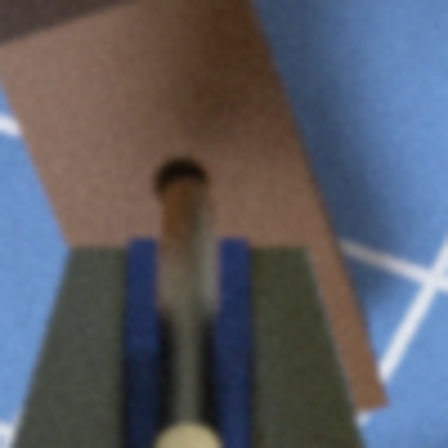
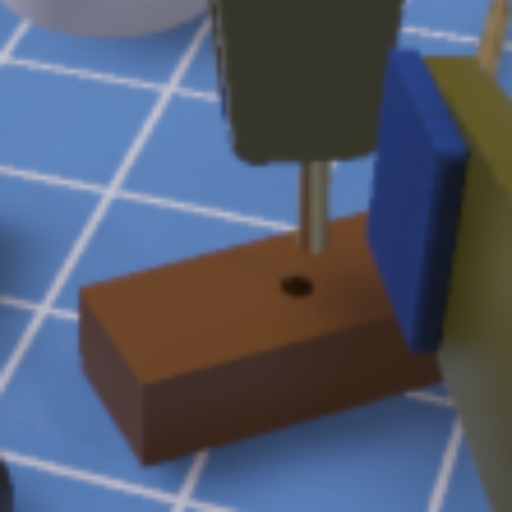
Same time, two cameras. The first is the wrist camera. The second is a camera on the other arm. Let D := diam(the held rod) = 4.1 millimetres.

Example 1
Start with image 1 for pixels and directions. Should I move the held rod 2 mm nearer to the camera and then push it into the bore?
Not yet. That move goes the wrong way. Swing the held rod's tail end 4° to the right, pivoting on its leading end. Move the held rod 2 mm further from the camera. Then slide it straight in.
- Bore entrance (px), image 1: (181, 183)
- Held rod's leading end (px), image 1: (188, 201)
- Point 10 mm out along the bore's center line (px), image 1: (189, 241)
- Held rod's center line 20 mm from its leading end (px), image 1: (188, 332)
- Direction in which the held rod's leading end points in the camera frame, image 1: [0.00, -0.44, 0.90]
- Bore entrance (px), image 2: (297, 285)
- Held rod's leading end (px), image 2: (313, 243)
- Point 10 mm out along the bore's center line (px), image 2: (299, 224)
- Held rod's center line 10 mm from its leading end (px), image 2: (314, 178)
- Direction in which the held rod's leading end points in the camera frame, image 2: [0.08, 0.90, 0.44]
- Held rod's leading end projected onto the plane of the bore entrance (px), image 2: (312, 284)
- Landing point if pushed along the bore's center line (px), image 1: (182, 162)
